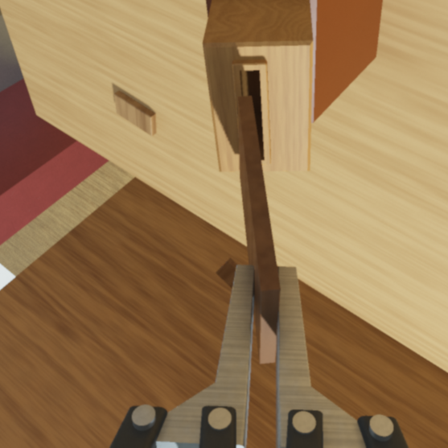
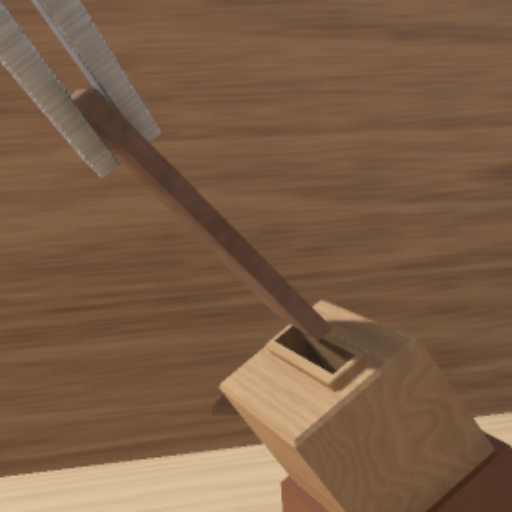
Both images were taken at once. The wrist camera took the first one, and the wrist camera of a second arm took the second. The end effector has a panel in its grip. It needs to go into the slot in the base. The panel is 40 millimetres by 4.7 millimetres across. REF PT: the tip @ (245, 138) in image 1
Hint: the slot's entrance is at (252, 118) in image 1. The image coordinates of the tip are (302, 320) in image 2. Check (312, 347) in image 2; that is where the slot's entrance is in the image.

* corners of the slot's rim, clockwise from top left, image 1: (239, 70), (259, 70), (264, 160), (246, 160)
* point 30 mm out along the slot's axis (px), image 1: (248, 176)
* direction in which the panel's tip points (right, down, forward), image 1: [-0.10, -0.68, 0.72]
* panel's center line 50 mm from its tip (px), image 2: (156, 174)
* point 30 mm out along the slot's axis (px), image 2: (241, 251)
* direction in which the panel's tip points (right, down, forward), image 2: [0.66, 0.65, 0.39]
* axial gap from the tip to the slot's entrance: 5.2 mm
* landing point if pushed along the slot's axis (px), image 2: (313, 336)
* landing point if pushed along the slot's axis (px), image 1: (245, 129)
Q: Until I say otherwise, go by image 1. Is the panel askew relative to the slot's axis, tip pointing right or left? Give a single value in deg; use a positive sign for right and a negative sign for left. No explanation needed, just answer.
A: -8
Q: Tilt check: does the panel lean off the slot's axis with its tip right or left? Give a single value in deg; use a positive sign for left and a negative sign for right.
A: 8
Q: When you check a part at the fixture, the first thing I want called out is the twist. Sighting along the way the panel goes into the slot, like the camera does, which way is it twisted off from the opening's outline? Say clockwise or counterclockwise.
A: clockwise
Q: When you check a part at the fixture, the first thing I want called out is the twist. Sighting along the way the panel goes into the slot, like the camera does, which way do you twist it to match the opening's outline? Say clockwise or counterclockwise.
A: counterclockwise
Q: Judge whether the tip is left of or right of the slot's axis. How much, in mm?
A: left, 2.3 mm
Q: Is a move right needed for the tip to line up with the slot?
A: yes
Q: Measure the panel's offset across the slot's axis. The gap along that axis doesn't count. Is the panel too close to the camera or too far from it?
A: Too far
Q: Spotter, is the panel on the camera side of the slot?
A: No
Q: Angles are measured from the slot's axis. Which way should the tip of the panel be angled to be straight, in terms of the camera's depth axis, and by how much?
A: Away from the camera, 2°
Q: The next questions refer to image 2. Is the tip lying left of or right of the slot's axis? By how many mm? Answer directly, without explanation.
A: right, 2.0 mm
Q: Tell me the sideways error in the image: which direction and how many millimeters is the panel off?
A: Right, 2.0 mm
